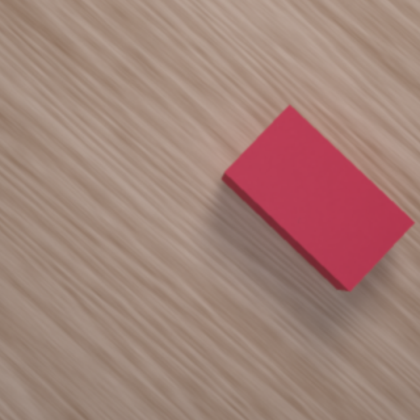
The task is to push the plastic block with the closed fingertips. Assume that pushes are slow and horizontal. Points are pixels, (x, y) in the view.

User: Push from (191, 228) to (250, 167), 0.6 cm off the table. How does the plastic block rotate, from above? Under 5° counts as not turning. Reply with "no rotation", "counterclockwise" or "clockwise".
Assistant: clockwise
